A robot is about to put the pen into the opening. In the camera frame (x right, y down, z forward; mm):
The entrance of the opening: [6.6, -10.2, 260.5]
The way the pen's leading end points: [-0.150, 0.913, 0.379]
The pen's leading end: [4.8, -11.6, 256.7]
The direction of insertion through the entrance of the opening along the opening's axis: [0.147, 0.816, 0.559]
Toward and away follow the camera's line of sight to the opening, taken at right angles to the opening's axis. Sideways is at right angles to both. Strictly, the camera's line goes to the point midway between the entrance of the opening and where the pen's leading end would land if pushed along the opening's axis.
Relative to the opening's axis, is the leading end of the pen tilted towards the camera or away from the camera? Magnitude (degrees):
towards, 11.1°
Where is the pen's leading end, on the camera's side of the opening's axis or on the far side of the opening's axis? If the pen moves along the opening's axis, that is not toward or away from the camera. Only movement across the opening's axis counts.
camera's side
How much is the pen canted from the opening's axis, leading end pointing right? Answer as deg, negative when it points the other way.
-17.7
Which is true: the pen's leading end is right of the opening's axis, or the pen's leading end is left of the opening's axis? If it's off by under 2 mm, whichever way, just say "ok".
ok
